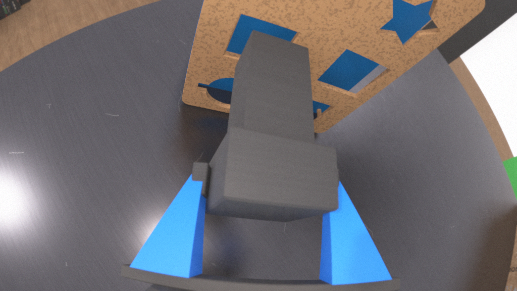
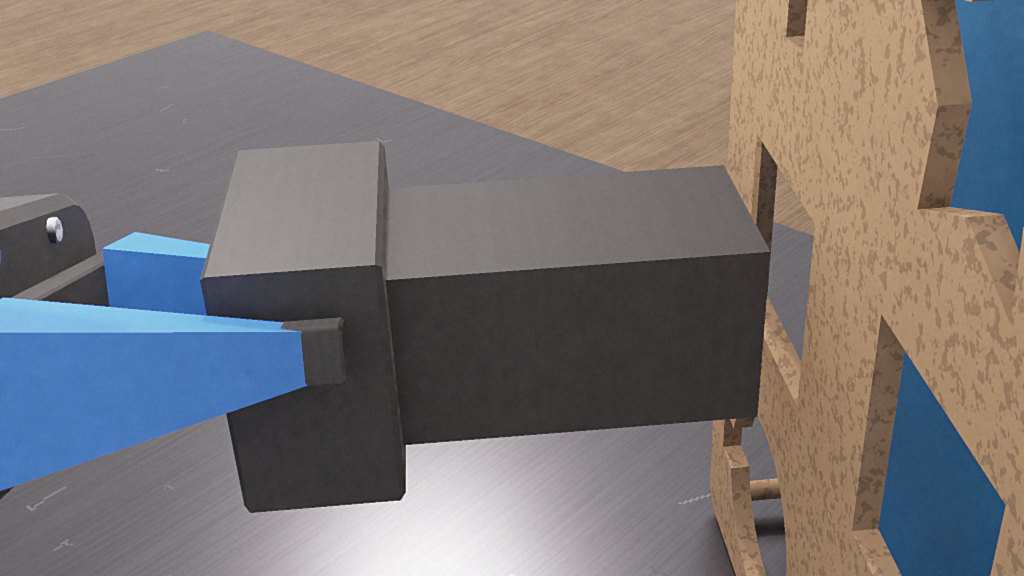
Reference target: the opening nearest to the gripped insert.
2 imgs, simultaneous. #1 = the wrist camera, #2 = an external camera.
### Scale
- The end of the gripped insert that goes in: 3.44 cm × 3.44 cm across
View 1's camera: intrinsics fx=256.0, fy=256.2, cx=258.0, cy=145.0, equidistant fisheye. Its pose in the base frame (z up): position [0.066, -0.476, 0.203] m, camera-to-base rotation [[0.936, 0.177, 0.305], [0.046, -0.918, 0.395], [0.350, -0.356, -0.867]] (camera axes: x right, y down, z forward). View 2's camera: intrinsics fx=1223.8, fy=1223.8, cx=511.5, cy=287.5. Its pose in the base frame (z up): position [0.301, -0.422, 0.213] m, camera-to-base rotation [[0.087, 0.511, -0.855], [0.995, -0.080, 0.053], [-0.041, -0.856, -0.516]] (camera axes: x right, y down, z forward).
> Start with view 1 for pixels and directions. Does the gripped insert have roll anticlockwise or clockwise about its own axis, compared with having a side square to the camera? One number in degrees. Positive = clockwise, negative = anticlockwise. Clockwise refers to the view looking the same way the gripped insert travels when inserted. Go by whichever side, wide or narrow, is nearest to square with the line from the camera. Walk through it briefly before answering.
Across its leading end, its midline runs from (243, 49) to (295, 65)
Square to the camera, that would run from (242, 56) to (298, 58)
So it's rolled about 21° clockwise
So: 21
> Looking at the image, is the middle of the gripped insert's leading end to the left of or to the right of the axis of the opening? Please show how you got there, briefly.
Leading end at (270, 57), opening at (260, 44)
Gap along the axis ≈ 8.8 mm
Pushed straight in, it lands at (270, 47)
Its miss has a component of 10.4 px to the right
Scale that way ≈ 1.59 px/mm
Offset = 10.4 / 1.59 = 6.5 mm
So: right
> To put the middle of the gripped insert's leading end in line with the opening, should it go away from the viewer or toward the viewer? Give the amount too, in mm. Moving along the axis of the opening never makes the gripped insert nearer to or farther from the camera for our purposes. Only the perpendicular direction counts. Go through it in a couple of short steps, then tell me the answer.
View 1: leading end at (270, 57), opening at (260, 44)
View 2: leading end at (740, 287), opening at (776, 265)
Let g be the gap along the axis, d the offset away from view 1's camera, and s the offset to the right in view 1
s ≈ 6.6 mm
In view 1 it looks 7.6 mm out along the axis: 0.7 g + 0.72 d - 0.02 s = 7.6
In view 2 it looks 3.5 mm across the axis (down is positive): 0.98 d + 0.19 s = 3.5
Solving: g = 8.7 mm, d = 2.3 mm
So: 2.3 mm toward
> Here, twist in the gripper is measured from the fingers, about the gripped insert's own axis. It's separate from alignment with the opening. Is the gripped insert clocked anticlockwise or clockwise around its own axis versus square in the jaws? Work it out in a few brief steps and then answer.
Across its leading end, its midline runs from (243, 49) to (295, 65)
Square in the fingers, that would run from (242, 56) to (298, 58)
So it's rolled about 21° clockwise
So: clockwise
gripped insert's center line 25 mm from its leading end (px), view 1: (268, 89)
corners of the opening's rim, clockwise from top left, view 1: (241, 14), (299, 33), (275, 68), (224, 55)
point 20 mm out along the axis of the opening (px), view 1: (258, 68)
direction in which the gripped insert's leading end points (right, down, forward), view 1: [0.05, -0.92, 0.40]
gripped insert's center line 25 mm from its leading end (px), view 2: (607, 297)
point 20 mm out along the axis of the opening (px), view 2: (673, 274)
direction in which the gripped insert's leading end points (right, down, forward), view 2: [1.00, -0.07, 0.05]
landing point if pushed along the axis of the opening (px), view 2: (786, 283)
